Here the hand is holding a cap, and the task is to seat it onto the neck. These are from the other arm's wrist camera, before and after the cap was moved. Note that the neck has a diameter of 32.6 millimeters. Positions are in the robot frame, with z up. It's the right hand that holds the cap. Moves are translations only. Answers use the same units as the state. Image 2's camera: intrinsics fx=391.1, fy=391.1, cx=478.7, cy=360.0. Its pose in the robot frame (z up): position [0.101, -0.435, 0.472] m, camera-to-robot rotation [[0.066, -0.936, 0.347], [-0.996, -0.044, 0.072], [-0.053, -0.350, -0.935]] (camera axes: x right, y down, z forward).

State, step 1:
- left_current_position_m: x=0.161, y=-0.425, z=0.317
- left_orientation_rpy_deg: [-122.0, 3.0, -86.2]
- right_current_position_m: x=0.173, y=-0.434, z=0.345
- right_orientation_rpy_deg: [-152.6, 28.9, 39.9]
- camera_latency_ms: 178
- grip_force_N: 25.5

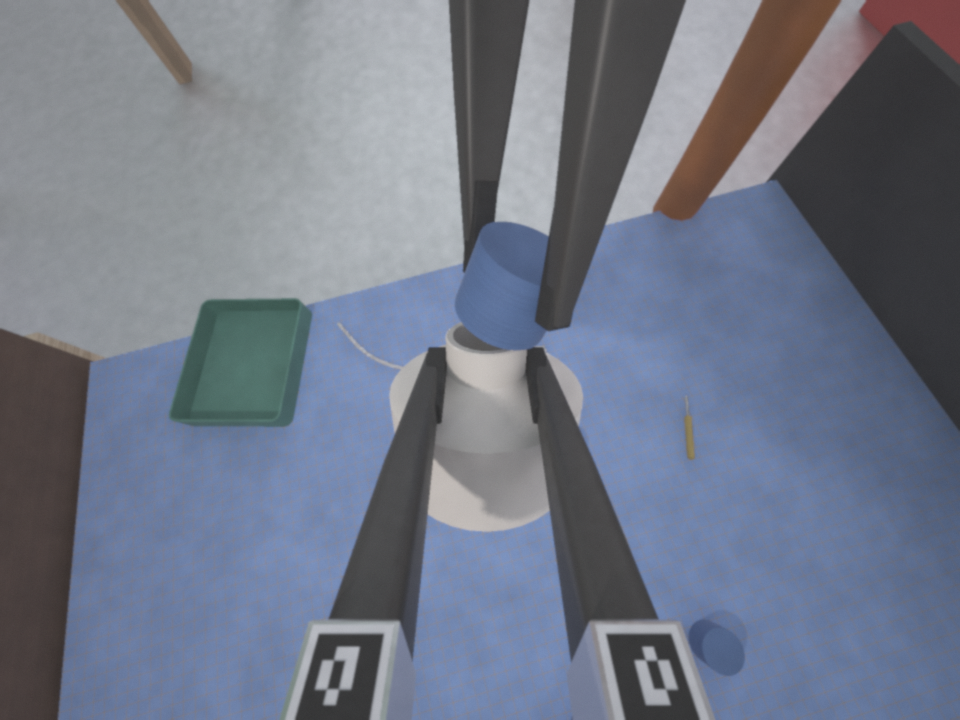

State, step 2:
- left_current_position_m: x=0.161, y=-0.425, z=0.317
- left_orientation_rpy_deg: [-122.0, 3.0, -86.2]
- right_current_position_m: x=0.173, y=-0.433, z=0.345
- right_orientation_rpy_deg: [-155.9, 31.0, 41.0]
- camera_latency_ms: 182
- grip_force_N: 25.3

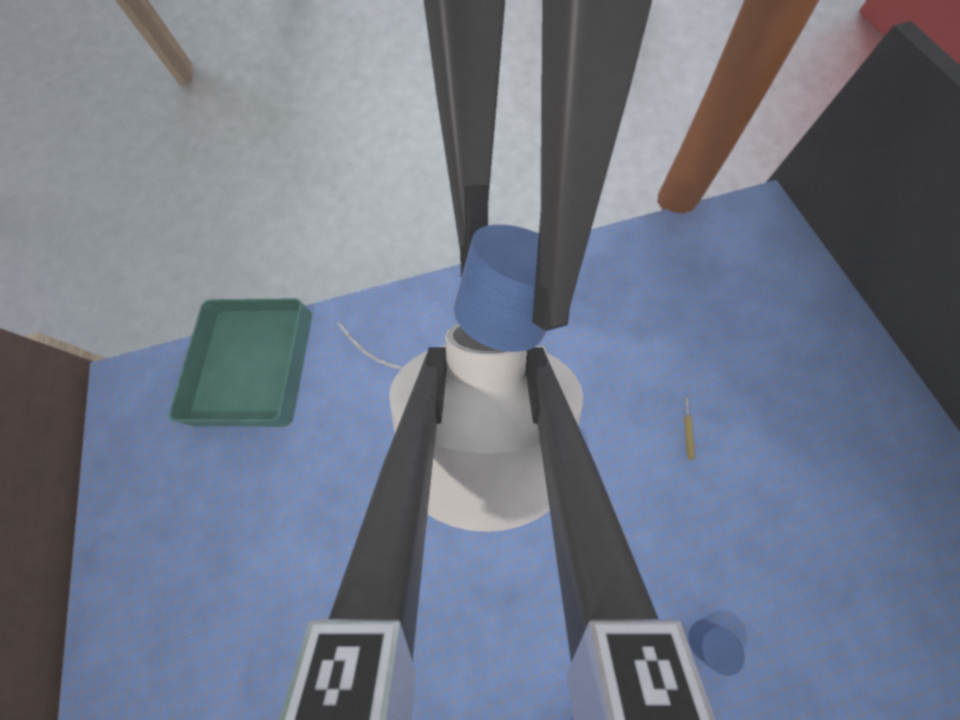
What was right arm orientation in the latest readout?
[-155.9, 31.0, 41.0]
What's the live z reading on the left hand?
0.317
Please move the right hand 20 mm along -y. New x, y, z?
x=0.173, y=-0.453, z=0.345
